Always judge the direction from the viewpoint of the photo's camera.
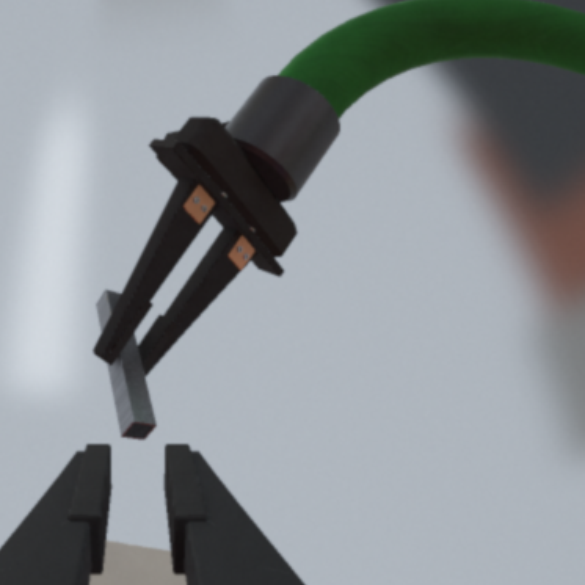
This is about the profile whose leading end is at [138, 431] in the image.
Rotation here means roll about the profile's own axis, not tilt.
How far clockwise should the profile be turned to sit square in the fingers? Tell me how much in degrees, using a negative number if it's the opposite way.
24

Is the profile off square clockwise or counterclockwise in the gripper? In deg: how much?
counterclockwise, 24°

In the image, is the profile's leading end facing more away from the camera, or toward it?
toward
